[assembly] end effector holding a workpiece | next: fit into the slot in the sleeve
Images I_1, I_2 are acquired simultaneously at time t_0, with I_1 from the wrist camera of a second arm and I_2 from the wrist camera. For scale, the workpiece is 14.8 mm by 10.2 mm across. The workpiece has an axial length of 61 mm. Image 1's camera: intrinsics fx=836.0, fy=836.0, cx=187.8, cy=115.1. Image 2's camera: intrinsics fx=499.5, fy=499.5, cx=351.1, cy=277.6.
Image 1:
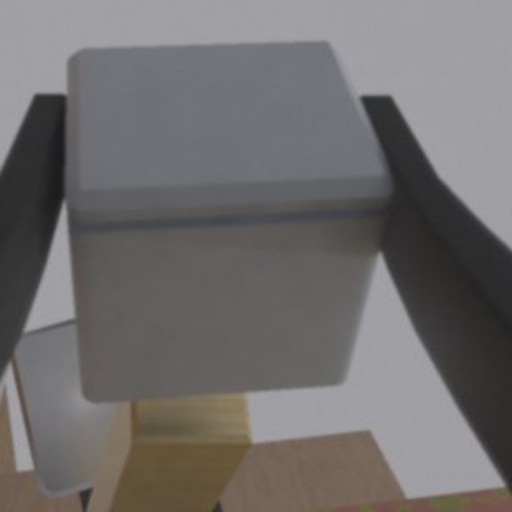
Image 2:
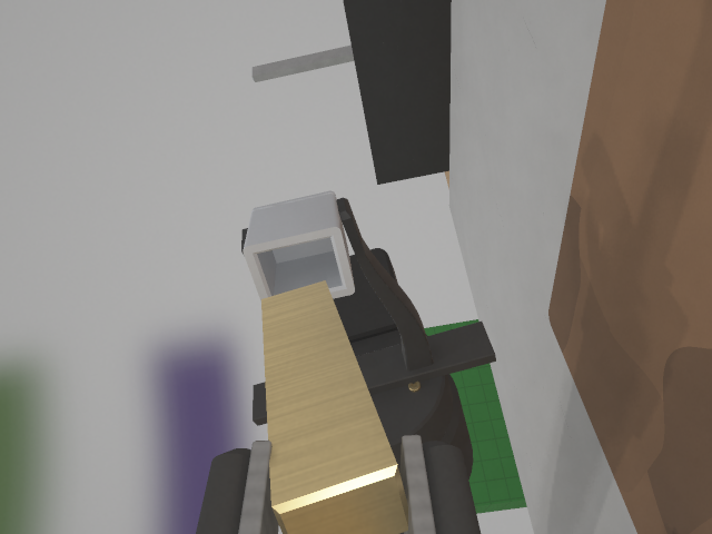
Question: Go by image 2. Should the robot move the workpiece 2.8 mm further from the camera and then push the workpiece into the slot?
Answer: Not yet. Tilt the workpiece's rear end 5 degrees to the left and 11 degrees further from the camera, pivoting on its tip. Then make that move, and push it straight in.
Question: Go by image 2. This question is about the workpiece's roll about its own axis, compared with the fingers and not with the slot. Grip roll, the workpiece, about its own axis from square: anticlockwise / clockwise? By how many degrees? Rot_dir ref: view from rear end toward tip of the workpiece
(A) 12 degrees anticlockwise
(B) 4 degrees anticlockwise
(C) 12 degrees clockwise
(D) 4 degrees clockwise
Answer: A
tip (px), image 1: (190, 399)
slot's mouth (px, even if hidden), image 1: (205, 304)
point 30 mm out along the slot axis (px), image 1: (194, 457)
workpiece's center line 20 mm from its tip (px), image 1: (164, 461)
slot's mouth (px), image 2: (300, 271)
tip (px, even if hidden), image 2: (299, 308)
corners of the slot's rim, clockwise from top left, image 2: (256, 255), (330, 238), (342, 287), (273, 302)
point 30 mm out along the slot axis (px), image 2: (300, 341)
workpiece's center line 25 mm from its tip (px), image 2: (311, 364)
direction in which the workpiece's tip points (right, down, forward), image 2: [-0.19, -0.35, 0.92]
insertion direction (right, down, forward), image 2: [-0.08, -0.52, 0.85]
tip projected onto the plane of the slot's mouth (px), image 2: (299, 262)
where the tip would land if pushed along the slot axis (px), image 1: (197, 284)
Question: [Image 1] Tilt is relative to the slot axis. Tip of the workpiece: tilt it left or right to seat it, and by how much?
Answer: Left by 9°
